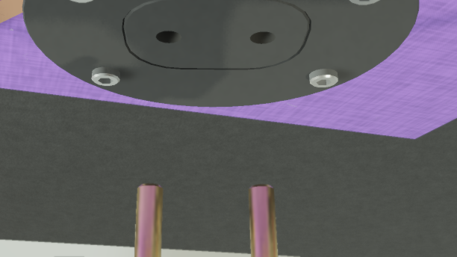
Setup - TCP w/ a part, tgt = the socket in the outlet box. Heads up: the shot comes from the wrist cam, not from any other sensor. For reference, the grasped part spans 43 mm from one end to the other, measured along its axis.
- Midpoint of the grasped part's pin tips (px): (205, 186)
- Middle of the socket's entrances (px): (215, 37)
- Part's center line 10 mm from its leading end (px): (206, 247)
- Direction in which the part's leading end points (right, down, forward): [0.01, -0.89, 0.46]
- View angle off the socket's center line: 61.1 deg
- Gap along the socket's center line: 31.2 mm
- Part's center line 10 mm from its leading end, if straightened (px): (206, 246)
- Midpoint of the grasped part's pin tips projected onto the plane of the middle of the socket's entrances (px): (204, 28)
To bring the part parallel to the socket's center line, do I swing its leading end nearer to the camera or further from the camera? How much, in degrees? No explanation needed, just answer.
0.1 deg further
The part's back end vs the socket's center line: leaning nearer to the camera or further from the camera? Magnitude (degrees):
0.1 deg further
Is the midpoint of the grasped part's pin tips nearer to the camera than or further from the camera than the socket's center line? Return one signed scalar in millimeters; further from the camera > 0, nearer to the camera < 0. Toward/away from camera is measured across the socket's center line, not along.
-3.8
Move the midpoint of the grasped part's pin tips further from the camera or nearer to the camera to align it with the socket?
Further
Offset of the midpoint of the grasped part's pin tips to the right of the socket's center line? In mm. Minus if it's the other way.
-2.1
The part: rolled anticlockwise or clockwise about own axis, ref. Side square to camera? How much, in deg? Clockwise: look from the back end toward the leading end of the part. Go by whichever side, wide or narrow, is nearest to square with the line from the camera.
1.6 deg clockwise
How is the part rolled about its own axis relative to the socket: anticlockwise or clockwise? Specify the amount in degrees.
0.0 deg
